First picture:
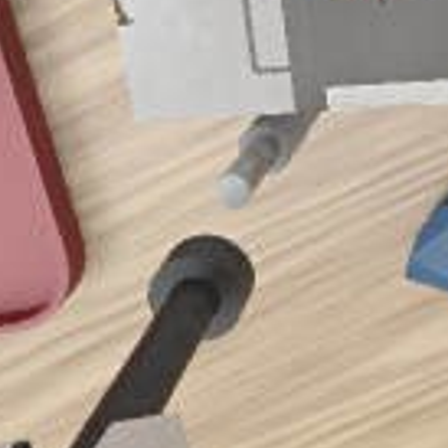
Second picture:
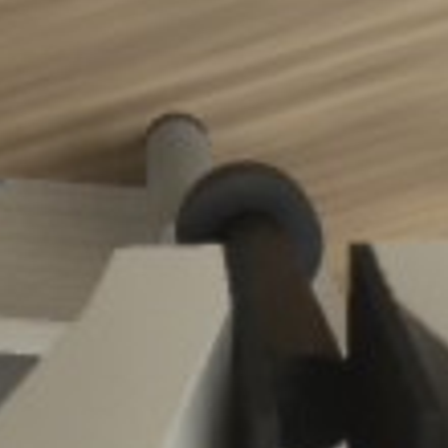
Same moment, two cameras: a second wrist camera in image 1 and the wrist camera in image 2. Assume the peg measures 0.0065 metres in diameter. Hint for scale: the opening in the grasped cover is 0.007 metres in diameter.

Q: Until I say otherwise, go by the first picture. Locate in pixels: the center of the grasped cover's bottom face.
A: [210, 274]
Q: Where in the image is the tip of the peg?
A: [232, 191]
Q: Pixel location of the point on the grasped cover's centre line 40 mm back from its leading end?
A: [137, 396]
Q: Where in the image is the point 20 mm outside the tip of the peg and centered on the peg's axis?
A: [202, 231]
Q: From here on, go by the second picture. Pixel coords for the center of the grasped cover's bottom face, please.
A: [244, 229]
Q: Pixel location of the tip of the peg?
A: [196, 316]
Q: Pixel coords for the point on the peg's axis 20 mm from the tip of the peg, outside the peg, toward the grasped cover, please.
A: [202, 368]
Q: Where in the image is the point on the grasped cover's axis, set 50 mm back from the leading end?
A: [282, 337]
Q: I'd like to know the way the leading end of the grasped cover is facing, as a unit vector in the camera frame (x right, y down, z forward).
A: [0.00, -0.26, 0.96]
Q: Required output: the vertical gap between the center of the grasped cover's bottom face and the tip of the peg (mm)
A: 7.0 mm
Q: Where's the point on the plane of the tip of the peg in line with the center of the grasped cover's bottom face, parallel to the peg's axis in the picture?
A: [241, 215]
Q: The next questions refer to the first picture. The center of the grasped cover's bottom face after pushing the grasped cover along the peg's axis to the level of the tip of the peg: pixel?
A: [220, 259]
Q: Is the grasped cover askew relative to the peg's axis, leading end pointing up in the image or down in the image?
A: up
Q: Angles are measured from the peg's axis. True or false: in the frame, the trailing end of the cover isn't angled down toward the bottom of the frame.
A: False
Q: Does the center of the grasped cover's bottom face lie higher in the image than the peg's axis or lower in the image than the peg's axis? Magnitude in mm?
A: lower, 13.4 mm
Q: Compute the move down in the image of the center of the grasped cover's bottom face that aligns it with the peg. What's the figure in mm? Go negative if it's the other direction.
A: -13.4
